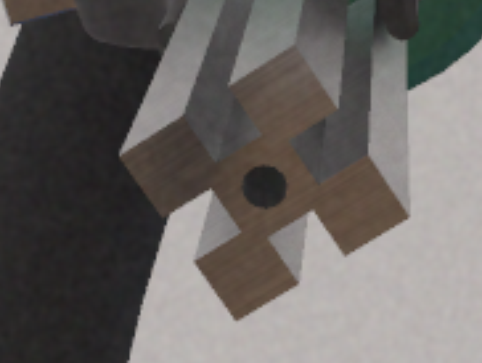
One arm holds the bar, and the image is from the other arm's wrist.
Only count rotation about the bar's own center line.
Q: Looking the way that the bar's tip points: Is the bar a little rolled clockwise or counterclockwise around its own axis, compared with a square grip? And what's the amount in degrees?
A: 18.1° clockwise

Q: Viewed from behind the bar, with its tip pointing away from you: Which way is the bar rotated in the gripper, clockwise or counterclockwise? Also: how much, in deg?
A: 18.1° clockwise
